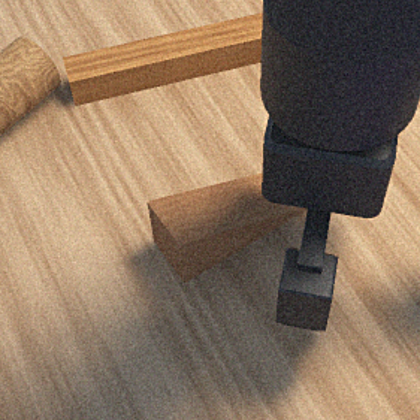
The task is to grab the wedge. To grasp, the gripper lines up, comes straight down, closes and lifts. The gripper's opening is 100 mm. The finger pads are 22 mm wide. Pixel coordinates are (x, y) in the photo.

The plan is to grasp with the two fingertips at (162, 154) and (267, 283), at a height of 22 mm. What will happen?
It's held firmly, and lifts cleanly.
